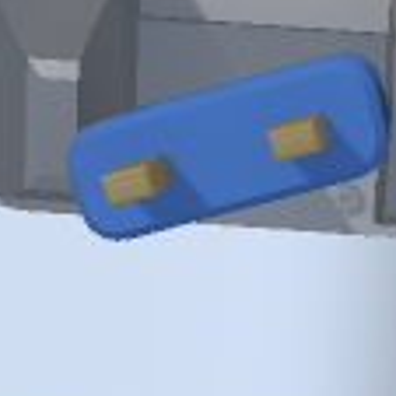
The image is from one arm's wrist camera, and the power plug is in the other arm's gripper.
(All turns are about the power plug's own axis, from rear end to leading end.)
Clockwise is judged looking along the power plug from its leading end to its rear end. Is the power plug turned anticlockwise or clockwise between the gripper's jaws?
anticlockwise

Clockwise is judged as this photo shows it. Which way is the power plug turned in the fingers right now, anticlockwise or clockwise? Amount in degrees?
anticlockwise, 19°

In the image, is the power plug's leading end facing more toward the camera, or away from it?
toward

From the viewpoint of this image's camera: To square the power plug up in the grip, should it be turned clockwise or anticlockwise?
clockwise

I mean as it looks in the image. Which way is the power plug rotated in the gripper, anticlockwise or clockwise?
anticlockwise
